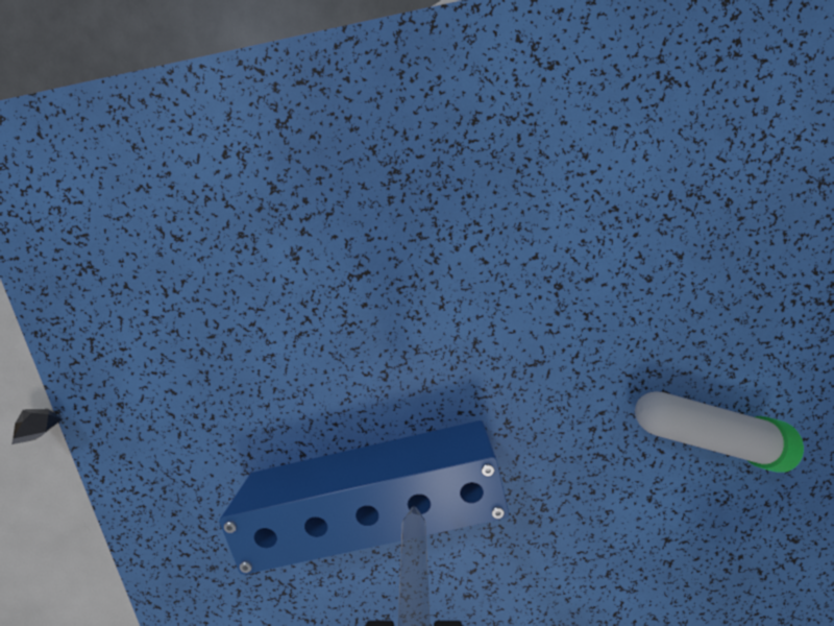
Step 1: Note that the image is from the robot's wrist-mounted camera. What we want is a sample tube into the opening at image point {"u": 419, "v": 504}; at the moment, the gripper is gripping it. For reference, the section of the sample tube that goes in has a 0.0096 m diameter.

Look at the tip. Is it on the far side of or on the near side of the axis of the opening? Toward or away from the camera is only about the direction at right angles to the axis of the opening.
Near side
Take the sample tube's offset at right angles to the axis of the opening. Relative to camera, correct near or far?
Far
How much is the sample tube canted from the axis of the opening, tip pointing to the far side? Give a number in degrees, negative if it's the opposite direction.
1
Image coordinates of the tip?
(414, 509)
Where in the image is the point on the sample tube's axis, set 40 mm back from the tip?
(414, 595)
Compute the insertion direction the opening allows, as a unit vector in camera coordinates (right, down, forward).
[0.00, -0.19, 0.98]
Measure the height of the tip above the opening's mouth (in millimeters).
26.8 mm
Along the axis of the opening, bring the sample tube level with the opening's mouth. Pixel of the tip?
(414, 470)
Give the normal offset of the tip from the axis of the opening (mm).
19.0 mm
